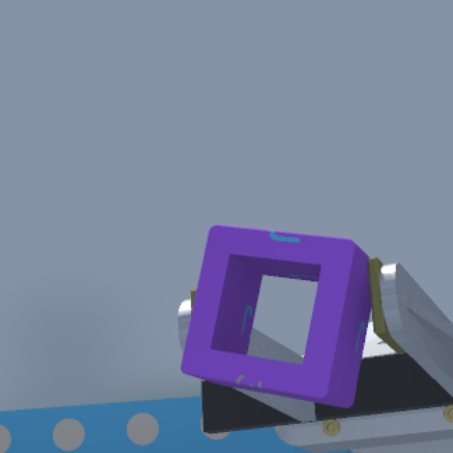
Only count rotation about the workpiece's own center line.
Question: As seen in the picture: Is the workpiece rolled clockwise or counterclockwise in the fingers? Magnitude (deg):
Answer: clockwise, 17°

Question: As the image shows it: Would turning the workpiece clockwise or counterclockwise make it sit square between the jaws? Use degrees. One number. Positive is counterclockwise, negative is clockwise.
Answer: 17

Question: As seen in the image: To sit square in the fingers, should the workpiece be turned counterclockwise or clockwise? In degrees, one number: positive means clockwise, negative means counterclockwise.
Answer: -17

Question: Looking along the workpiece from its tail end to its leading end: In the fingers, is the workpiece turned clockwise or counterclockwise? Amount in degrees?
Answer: counterclockwise, 17°
